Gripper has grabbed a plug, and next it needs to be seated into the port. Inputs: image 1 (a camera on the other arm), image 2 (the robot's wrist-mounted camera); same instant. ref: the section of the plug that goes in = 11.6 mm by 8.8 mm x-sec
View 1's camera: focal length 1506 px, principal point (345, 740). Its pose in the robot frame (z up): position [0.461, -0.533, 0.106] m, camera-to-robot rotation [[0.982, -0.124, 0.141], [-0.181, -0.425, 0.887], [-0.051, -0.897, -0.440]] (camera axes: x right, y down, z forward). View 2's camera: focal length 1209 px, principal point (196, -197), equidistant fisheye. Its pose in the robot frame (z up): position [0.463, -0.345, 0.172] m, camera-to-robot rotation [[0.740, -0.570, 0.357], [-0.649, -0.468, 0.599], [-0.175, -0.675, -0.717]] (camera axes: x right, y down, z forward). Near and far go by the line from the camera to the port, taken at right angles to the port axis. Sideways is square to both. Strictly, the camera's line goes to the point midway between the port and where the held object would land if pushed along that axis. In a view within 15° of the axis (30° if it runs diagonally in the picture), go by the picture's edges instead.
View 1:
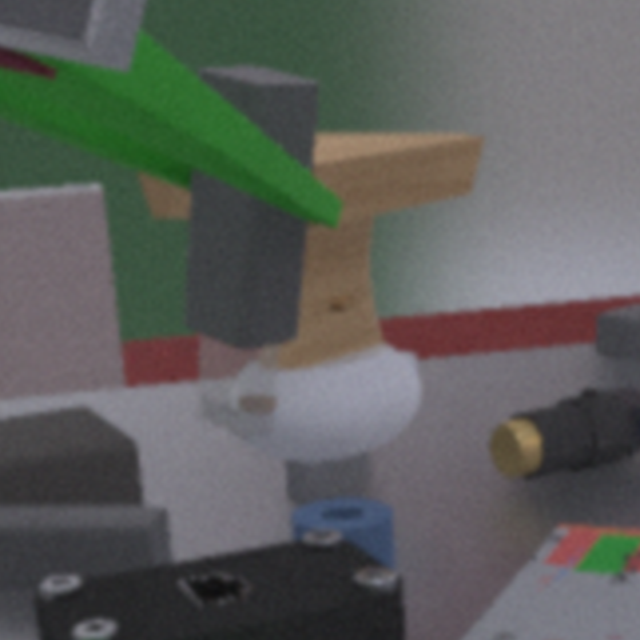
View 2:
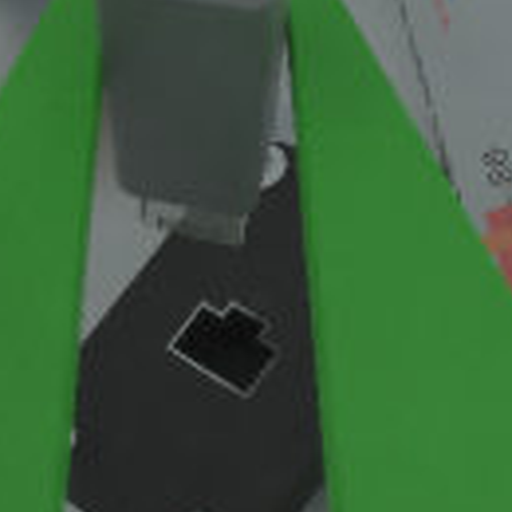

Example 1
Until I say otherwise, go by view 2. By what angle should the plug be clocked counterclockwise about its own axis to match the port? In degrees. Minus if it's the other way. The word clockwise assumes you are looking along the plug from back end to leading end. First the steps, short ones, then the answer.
Across its leading end, its midline runs from (148, 202) to (245, 222)
Matched to the port, that would run from (157, 186) to (237, 239)
So it's rolled about 24° counterclockwise
So: -24
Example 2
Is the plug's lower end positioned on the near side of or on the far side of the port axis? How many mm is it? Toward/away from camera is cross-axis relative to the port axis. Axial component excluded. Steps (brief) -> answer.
View 2: leading end at (196, 212), port at (223, 349)
View 1: leading end at (233, 424), port at (211, 589)
Let g be the gap along the axis, d the offset away from view 2's camera, and s the offset to the right in view 2
s ≈ 4.5 mm
In view 2 it looks 15.7 mm out along the axis: 0.33 g + 0.94 d - 0.04 s = 15.7
In view 1 it looks 26.6 mm out along the axis: 0.94 g + 0.33 d - 0.08 s = 26.6
Solving: g = 25.9 mm, d = 7.8 mm
So: far side, 7.8 mm
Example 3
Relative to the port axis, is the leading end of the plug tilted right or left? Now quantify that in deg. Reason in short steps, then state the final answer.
Leading end at (196, 212)
30 mm back along its center line: (196, 81)
If it were straight, that would be at (142, 88)
The difference has a component of 52.1 px right
At about 10.44 px/mm, that's 52.1 / 10.44 = 5.0 mm
Its back end leans asin(5.0 / 30) = 10° that way, so its leading end points left
So: left, 10 degrees
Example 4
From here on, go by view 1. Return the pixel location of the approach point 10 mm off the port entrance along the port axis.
(206, 532)
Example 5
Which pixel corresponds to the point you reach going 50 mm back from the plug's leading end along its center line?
(257, 99)
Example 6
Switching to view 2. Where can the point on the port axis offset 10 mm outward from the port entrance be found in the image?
(211, 326)
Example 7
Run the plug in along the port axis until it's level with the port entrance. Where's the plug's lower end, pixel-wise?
(230, 287)
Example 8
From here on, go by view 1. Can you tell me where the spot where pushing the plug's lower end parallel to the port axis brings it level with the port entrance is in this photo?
(246, 573)
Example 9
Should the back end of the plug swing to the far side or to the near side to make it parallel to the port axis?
far side
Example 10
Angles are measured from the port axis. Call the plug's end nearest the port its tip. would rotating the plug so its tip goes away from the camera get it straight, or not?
no
